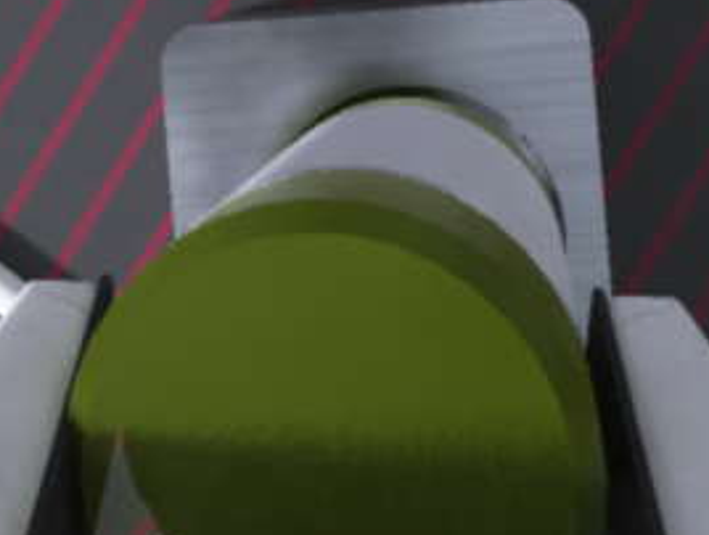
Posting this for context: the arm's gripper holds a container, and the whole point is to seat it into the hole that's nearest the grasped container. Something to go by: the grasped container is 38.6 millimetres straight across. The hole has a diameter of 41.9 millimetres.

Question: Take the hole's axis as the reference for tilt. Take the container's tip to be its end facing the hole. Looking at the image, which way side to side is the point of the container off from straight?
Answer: Right

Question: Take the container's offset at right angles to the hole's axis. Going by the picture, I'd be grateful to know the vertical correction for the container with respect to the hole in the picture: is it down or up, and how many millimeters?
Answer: Down, 1 mm

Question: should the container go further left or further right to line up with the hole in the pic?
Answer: further right

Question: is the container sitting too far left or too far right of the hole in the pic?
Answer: too far left

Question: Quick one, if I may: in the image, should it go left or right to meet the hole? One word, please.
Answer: right
